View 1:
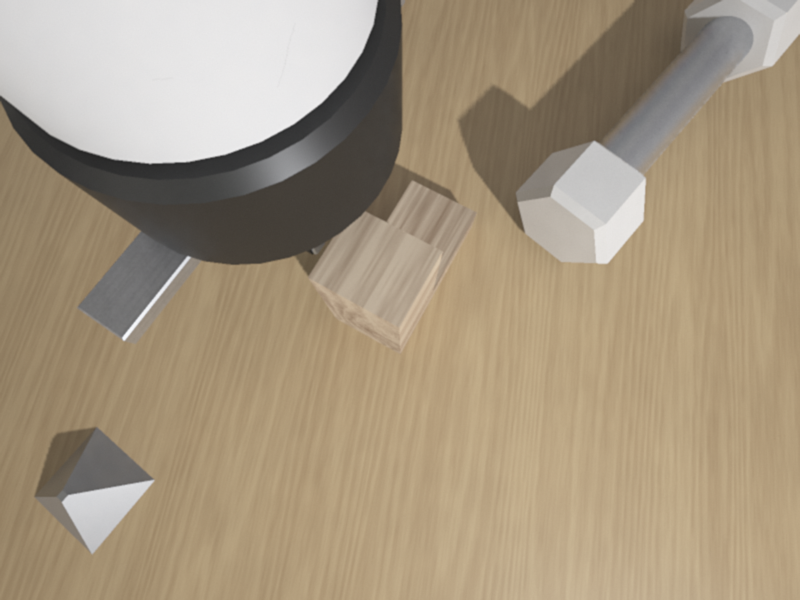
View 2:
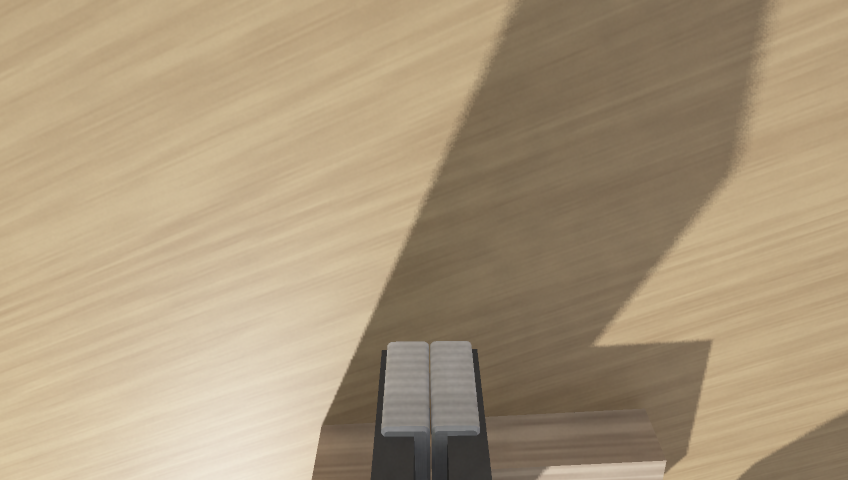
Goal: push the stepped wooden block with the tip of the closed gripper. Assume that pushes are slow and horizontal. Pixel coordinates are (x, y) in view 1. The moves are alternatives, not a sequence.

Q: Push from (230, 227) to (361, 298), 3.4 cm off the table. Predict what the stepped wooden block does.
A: It slides, and turns counterclockwise by about 25° (seen from above).

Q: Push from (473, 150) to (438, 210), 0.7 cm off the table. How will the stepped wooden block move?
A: It slides along with almost no turn.

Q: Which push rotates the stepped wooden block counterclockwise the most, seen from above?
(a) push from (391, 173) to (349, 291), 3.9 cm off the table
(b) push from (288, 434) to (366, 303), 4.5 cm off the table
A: (a)
